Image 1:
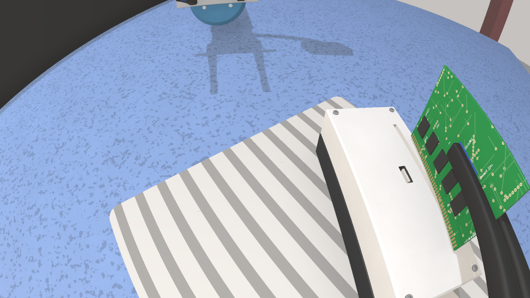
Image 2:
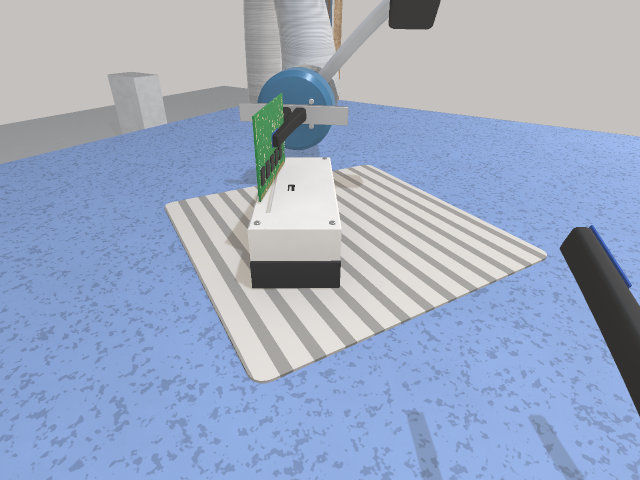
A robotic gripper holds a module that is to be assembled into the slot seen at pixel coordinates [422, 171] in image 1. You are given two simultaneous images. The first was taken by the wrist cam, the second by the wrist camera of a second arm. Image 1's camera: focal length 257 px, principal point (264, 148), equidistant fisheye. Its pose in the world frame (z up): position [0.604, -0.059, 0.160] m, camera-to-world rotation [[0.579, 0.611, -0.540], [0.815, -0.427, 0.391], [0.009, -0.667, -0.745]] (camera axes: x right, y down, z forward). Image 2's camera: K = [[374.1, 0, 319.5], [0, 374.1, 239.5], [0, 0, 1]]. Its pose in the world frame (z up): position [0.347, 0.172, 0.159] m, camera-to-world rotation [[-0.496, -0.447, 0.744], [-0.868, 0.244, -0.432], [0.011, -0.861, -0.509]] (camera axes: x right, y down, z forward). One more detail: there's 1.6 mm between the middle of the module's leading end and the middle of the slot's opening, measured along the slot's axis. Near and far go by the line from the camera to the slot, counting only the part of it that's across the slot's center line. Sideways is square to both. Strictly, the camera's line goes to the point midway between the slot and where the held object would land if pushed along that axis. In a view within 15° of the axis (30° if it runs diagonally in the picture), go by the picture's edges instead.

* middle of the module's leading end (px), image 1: (433, 186)
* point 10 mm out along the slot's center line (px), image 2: (272, 175)
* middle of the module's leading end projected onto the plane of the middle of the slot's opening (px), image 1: (431, 187)
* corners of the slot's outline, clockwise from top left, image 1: (393, 125), (396, 124), (453, 229), (449, 231)
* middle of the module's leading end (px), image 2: (273, 179)
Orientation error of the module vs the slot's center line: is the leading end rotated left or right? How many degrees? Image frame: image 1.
0.0°
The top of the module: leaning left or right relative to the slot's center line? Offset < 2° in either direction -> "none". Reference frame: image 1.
none
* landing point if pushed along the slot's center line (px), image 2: (273, 181)
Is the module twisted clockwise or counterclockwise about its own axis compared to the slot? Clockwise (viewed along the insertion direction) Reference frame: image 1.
clockwise
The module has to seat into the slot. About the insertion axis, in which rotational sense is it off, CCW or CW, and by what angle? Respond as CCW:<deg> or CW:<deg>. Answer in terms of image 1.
CW:8.5
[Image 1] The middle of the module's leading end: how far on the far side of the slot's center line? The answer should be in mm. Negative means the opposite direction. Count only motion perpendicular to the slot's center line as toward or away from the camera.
-5.8
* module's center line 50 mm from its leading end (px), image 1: (477, 125)
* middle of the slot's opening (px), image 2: (273, 187)
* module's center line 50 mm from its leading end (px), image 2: (269, 114)
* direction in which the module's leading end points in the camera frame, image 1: [-0.01, 0.67, 0.75]
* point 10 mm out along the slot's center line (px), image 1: (429, 161)
